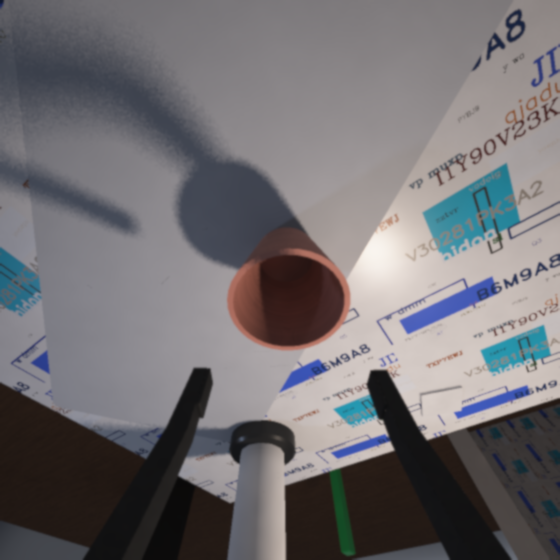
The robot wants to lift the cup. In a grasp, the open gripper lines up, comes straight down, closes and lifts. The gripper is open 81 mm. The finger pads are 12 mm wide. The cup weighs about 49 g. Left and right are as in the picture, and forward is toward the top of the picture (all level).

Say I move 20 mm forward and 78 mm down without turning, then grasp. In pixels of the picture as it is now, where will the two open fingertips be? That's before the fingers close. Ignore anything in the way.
(233, 271) and (341, 272)

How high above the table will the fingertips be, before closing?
27 mm

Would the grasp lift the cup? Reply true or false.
true

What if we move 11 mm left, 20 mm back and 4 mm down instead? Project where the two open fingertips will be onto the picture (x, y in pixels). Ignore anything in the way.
(200, 392) and (341, 393)

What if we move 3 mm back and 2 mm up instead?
(212, 381) and (368, 383)

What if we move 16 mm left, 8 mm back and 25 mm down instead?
(198, 351) and (328, 352)

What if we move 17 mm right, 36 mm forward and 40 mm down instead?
(249, 277) and (387, 278)

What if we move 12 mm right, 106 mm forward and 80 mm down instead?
(240, 140) and (378, 142)

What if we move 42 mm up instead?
(184, 470) and (403, 472)

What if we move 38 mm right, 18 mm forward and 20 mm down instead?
(285, 322) and (431, 324)

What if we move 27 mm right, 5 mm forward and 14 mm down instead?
(265, 348) and (410, 350)
